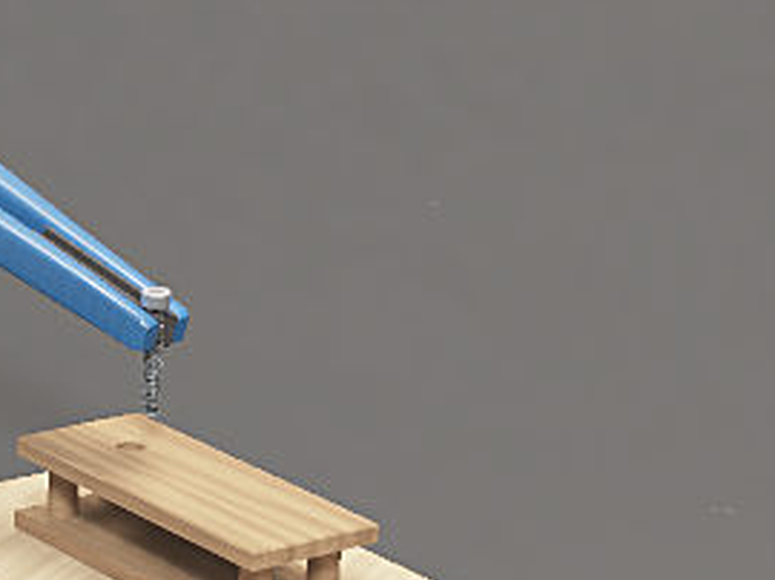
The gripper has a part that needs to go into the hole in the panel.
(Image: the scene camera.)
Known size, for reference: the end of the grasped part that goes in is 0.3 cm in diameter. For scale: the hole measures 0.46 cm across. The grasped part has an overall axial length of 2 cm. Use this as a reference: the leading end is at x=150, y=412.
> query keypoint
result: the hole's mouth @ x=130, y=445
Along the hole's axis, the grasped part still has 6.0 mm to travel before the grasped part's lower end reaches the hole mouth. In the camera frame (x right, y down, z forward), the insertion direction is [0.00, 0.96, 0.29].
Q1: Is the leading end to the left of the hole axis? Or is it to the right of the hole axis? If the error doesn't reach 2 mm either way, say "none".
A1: Right
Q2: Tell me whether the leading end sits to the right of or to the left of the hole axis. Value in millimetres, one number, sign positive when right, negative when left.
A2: 2.8
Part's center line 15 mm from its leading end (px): x=154, y=322
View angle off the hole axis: 71°
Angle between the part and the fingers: 75°
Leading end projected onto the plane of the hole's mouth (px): x=148, y=448
